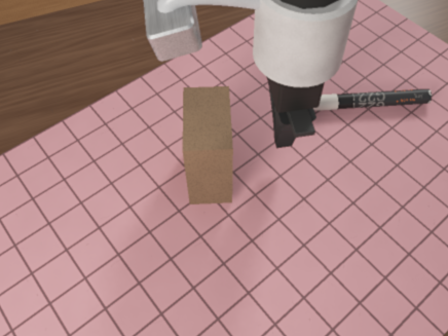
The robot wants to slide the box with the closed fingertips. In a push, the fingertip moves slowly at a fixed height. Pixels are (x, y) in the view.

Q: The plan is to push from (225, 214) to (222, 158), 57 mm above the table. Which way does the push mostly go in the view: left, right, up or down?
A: up

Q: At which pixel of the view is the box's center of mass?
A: (208, 147)

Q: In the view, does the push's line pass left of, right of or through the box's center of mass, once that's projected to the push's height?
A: Right of it

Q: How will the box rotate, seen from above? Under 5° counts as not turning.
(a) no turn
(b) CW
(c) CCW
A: c
